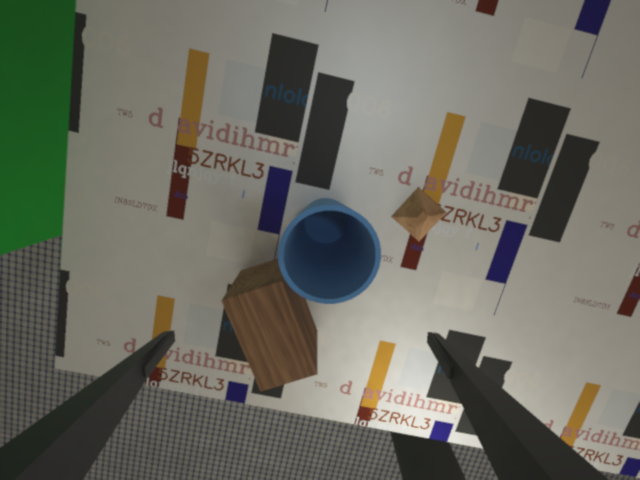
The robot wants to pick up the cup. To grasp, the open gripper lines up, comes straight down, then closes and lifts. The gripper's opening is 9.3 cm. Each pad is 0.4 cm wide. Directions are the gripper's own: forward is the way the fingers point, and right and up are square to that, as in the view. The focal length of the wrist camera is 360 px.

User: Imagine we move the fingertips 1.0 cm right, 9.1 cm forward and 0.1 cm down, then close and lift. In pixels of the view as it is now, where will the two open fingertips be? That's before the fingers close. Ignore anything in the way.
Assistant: (248, 263) and (399, 264)

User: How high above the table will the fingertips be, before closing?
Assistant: 12.4 cm

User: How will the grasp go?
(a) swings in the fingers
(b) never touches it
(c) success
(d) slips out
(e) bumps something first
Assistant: b

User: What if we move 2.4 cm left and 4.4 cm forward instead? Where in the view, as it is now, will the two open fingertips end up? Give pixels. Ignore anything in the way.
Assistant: (159, 290) and (350, 291)

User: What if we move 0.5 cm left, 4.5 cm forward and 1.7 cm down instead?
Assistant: (203, 320) and (388, 321)
